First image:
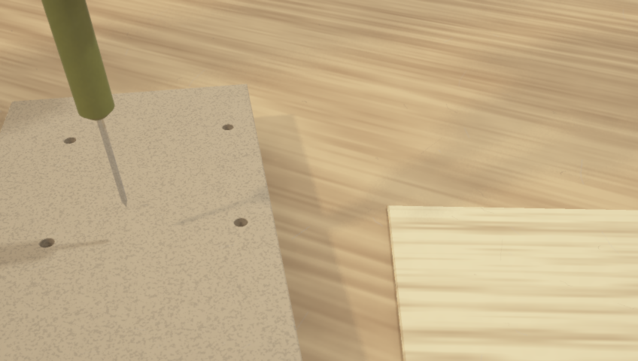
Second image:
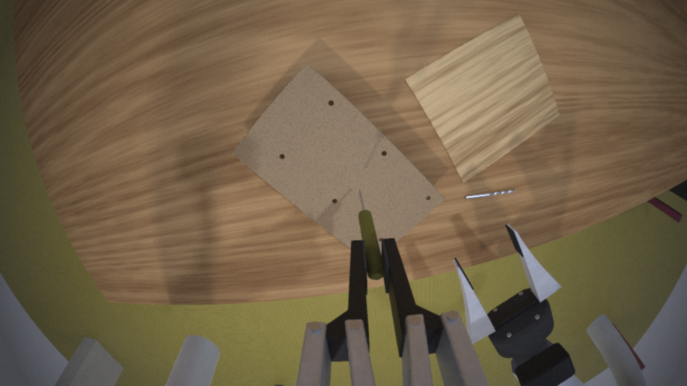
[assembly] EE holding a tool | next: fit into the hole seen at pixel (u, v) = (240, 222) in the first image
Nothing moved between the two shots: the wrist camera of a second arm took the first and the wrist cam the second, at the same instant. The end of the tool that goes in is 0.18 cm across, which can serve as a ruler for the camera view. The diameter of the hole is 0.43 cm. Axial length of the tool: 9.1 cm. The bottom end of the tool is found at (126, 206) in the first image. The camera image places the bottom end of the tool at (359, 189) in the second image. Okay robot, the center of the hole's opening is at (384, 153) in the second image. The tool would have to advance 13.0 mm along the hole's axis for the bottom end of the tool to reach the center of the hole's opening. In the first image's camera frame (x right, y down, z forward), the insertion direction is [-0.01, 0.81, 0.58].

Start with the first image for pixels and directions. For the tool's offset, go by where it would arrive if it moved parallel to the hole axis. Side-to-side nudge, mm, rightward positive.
33.0 mm

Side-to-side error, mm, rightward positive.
-33.0 mm

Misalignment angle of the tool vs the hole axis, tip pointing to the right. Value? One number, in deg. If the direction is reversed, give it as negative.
3

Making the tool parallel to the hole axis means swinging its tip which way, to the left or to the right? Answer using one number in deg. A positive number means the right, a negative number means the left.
-3

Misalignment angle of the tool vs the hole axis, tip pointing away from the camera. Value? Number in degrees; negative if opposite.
5

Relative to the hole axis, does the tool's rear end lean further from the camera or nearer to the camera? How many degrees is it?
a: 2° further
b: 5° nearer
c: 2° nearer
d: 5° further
b
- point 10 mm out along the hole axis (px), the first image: (238, 196)
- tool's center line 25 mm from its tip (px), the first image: (105, 138)
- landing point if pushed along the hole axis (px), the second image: (358, 183)
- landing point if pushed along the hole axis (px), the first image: (133, 240)

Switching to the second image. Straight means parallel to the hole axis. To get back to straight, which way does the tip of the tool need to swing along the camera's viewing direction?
Away from the camera
